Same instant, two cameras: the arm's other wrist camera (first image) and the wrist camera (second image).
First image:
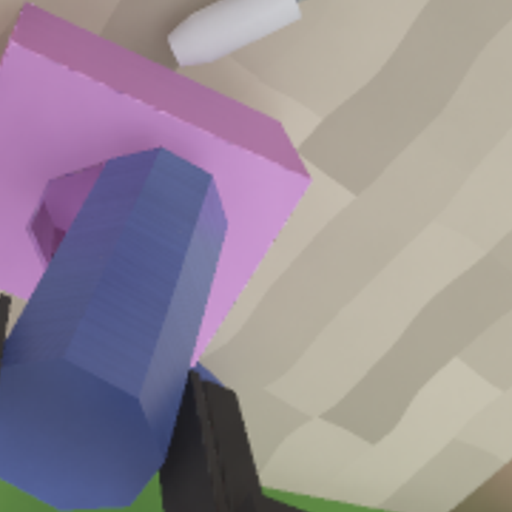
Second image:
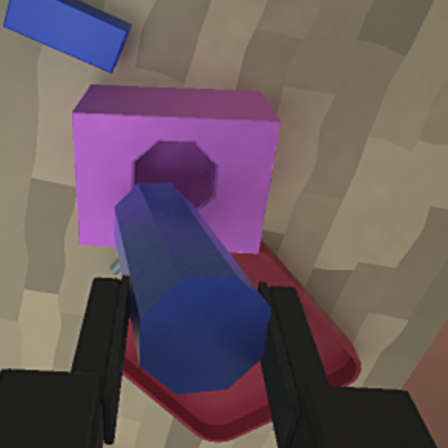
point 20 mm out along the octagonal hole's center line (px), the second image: (174, 207)
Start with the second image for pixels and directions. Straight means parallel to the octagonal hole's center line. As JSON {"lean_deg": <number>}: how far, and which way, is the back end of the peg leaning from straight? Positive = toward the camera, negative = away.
{"lean_deg": 10}
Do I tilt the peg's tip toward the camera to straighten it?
Yes.
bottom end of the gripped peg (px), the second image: (153, 220)
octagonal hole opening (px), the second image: (174, 180)
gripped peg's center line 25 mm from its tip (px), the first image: (129, 276)
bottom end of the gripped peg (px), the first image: (156, 212)
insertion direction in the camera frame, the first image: [0.01, -0.47, 0.88]
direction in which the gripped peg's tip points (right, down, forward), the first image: [0.26, -0.52, 0.81]
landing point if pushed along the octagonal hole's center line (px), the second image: (154, 209)
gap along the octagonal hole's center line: 8.1 mm
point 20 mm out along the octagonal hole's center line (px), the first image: (101, 275)
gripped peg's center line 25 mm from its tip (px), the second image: (166, 250)
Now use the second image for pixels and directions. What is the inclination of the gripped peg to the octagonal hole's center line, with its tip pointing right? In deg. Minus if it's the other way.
-11
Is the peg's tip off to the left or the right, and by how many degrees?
The left, 11°
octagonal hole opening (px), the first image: (101, 231)
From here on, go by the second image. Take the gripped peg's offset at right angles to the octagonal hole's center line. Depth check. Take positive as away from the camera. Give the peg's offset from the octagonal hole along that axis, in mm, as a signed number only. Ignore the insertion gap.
+12.5
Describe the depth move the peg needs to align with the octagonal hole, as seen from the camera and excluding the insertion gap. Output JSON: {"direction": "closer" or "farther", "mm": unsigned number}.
{"direction": "closer", "mm": 12.5}
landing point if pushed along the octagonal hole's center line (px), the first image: (153, 196)
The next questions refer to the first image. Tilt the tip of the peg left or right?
Left
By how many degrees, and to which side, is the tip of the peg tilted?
15° to the right
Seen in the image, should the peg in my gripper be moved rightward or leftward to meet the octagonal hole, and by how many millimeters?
Leftward, 12.1 mm
